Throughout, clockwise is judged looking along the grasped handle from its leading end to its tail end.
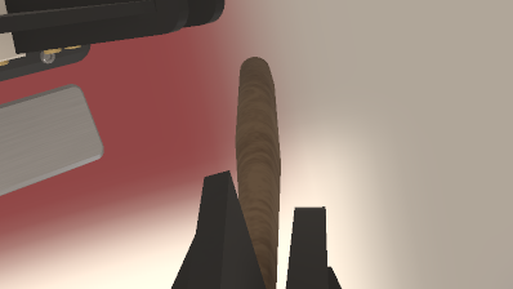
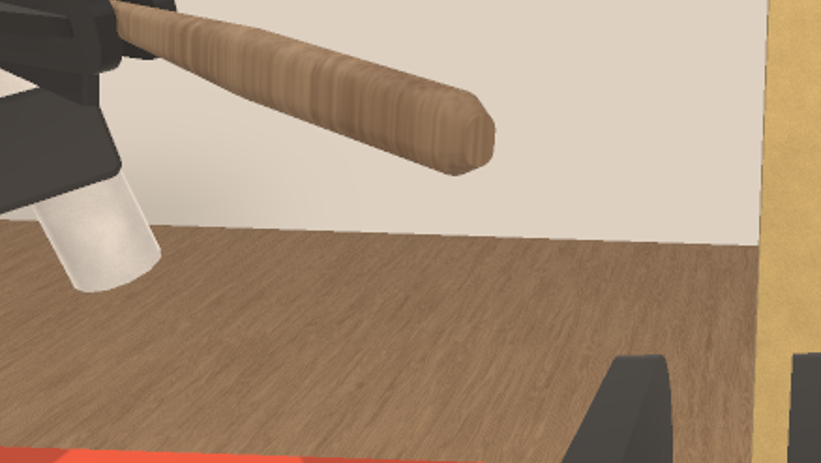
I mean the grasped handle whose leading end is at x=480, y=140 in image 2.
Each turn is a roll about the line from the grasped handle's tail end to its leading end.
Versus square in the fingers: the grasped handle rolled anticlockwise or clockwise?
clockwise

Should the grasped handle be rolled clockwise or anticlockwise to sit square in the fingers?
anticlockwise

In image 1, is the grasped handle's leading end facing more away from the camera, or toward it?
away
